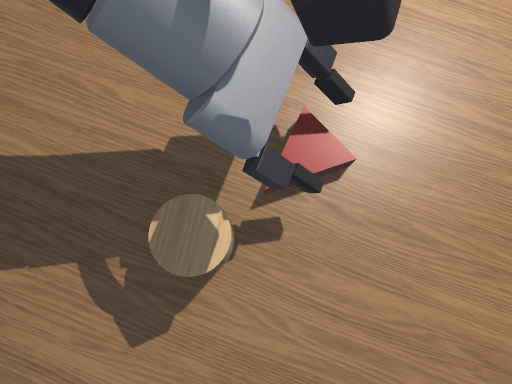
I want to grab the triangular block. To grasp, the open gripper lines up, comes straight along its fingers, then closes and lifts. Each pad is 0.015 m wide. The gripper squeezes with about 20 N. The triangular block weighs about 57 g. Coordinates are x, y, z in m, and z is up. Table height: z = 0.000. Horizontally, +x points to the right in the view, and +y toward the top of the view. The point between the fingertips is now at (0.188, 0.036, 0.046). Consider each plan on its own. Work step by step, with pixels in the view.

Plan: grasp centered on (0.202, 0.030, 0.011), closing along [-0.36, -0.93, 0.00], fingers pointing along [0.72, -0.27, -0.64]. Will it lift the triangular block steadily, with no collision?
Open fingertips: (324, 197) and (348, 128)
Their height above the table: 0.011 m
Way in: clear.
The fingers overlap it by 0.028 m from their tips.
They meet a corner or a slope.
That's too steep for friction to hold.
Answer: No.

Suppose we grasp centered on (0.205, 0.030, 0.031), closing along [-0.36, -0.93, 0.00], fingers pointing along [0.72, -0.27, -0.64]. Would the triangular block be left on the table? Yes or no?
Open fingertips: (332, 192) and (357, 118)
Their height above the table: 0.031 m
Way in: clear.
Between the pads: nothing. They close 0.002 m to the side of it.
Answer: Yes
